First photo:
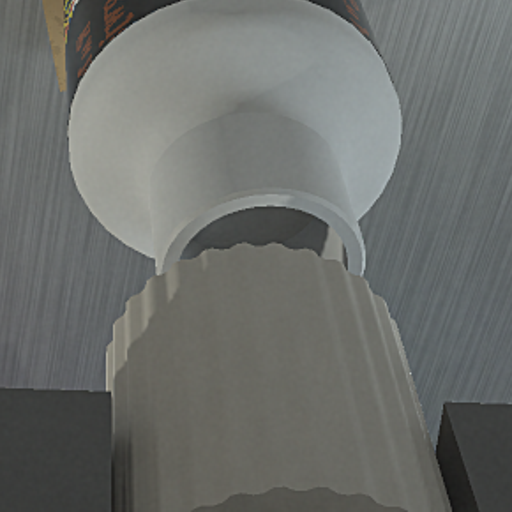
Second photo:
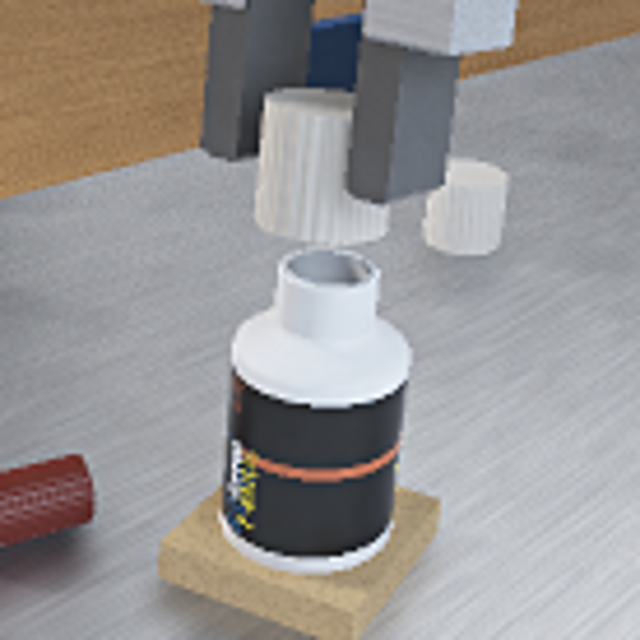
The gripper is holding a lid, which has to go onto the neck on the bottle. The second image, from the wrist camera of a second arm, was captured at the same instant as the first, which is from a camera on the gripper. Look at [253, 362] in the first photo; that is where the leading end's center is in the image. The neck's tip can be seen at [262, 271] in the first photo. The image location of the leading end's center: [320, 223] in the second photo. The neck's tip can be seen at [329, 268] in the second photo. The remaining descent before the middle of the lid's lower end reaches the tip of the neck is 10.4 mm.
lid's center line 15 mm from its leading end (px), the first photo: [271, 491]
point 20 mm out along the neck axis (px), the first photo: [296, 437]
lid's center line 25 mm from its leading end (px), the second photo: [332, 113]
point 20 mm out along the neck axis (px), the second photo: [337, 184]
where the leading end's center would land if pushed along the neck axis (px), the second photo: [316, 266]
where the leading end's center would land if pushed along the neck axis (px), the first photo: [238, 281]
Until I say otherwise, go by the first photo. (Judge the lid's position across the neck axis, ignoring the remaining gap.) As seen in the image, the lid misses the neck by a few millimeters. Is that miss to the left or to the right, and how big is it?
To the left, 2.7 mm
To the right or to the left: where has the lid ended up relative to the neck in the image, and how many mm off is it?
To the left, 2.7 mm
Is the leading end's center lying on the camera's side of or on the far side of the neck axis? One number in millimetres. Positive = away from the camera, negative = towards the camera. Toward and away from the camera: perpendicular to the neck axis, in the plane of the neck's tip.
0.9
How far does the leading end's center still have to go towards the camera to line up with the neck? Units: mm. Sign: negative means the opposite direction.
0.9
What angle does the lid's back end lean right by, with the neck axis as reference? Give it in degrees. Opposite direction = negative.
-2
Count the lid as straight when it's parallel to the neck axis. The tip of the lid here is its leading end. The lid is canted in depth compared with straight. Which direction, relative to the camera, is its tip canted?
Away from the camera
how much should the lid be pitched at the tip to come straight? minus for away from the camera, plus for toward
+6°
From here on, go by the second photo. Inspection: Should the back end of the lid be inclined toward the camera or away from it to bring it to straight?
The back end should be inclined 6° toward the camera.
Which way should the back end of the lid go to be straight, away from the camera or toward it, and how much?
Toward the camera, 6 degrees.
